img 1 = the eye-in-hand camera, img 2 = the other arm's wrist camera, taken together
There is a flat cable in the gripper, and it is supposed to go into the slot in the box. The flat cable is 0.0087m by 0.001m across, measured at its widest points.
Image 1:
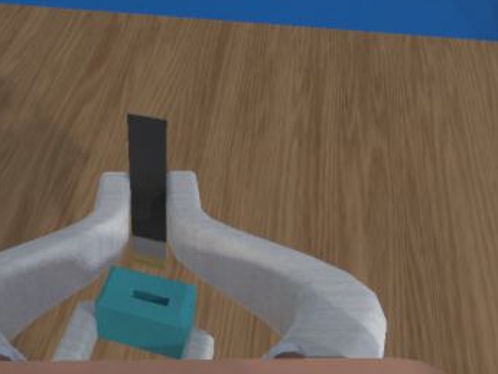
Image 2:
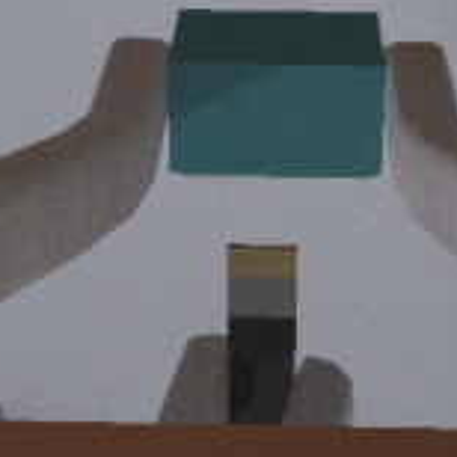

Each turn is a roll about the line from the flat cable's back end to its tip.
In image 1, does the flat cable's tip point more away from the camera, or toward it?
Away
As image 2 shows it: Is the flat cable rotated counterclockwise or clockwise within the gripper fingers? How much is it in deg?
Counterclockwise, 16°
